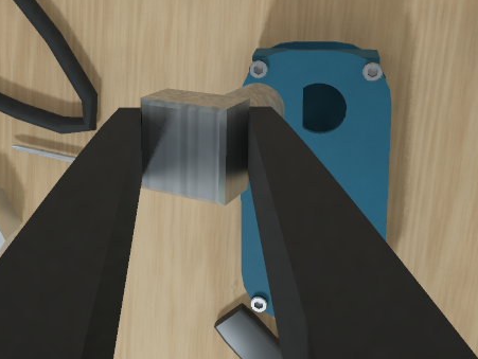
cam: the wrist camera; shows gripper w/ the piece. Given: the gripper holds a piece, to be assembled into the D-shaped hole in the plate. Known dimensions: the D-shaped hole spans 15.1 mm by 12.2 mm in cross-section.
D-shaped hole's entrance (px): (319, 108)
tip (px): (258, 110)
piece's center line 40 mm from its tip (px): (182, 149)
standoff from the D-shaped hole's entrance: 28.1 mm
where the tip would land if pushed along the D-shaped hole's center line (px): (268, 82)
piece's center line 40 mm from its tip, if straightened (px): (238, 168)
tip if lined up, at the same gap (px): (317, 140)
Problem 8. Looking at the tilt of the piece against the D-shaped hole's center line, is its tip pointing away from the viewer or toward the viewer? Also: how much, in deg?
away, 0.9°
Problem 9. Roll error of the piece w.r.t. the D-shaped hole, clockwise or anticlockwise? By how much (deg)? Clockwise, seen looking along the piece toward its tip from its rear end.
clockwise, 0.8°
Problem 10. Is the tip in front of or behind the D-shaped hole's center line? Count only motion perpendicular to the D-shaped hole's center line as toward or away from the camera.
in front
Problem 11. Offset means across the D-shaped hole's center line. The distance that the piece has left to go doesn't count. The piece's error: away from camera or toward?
Toward the camera.
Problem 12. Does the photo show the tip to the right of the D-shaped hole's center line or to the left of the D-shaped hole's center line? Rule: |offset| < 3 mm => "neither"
left
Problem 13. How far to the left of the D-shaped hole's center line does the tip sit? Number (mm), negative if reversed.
15.4
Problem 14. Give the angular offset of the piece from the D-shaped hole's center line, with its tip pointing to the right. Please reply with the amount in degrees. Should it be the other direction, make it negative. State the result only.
16.8
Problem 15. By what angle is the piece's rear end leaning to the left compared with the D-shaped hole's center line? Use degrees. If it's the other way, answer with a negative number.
16.8
